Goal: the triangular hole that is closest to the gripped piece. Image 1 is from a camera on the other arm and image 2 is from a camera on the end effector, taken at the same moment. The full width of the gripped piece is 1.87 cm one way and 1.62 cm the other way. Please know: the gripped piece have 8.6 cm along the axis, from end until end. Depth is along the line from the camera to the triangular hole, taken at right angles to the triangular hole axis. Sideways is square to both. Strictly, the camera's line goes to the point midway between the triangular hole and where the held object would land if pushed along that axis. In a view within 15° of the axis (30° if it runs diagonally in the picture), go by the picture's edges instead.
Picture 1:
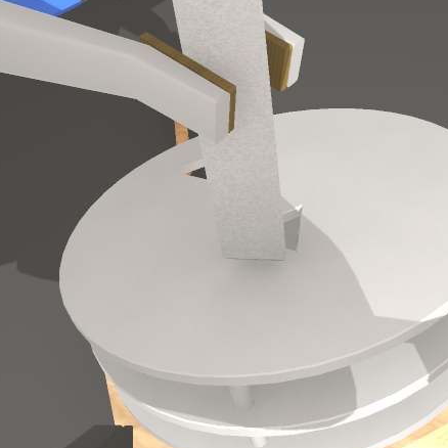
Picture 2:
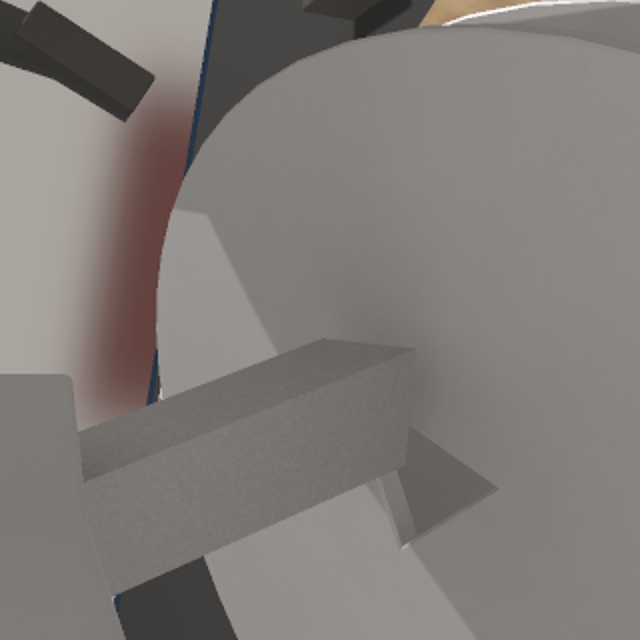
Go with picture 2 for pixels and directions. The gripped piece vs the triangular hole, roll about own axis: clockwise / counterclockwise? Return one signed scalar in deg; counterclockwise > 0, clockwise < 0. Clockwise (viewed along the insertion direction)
28

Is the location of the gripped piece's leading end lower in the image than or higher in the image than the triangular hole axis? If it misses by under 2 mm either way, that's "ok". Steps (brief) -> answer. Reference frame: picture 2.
Tip at (385, 380), triangular hole at (408, 471)
Gap along the axis ≈ 2.2 mm
Pushed straight in, it lands at (398, 375)
Its miss has a component of 92.5 px up in the image
Scale that way ≈ 8.48 px/mm
Offset = 92.5 / 8.48 = 10.9 mm
=> higher

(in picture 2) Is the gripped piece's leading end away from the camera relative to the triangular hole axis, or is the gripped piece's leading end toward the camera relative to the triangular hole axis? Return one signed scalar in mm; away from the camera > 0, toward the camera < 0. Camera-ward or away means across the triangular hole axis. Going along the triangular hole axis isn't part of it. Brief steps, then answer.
Picture 2: tip at (385, 380), triangular hole at (408, 471)
Picture 1: tip at (258, 250), triangular hole at (277, 228)
Let g be the gap along the axis, d the offset away from picture 2's camera, and s the offset downward in picture 2
s ≈ -10.9 mm
In picture 2 it looks -3.6 mm out along the axis: 0.8 g + 0.6 d + 0.03 s = -3.6
In picture 1 it looks -6.9 mm across the axis (right is positive): 0.99 d - 0.12 s = -6.9
Solving: g = 2.1 mm, d = -8.3 mm
=> -8.3

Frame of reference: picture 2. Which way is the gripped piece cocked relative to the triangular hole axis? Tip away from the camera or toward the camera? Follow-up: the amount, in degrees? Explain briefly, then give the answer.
If it were straight, the gripped piece would be seen about 51° from end-on
It's seen about 57° from end-on
Its back end leans 57 - 51 = 6° away from the camera, so its tip points toward the camera
=> toward, 6 deg
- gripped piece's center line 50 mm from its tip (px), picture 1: (234, 79)
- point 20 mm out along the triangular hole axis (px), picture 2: (290, 528)
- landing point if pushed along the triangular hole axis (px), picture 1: (259, 256)
